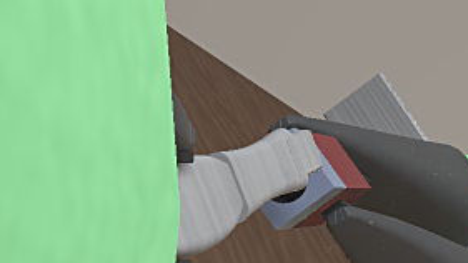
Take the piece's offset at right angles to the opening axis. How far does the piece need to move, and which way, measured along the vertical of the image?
4.0 mm toward the bottom
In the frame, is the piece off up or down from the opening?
up
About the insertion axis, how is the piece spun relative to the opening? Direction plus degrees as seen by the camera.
CW 17°
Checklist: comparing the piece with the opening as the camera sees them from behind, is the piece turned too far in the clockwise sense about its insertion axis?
Yes
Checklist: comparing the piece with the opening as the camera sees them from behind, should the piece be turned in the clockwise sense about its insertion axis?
No
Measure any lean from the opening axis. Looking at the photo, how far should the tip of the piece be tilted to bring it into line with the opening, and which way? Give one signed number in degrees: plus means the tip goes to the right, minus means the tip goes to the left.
-4°
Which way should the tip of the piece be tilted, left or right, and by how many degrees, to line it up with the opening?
Left, 4 degrees
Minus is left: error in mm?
5.7 mm
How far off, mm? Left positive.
-5.7 mm
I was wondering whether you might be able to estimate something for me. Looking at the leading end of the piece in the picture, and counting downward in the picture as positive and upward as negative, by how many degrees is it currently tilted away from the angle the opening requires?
-10°
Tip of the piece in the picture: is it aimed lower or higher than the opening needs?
higher
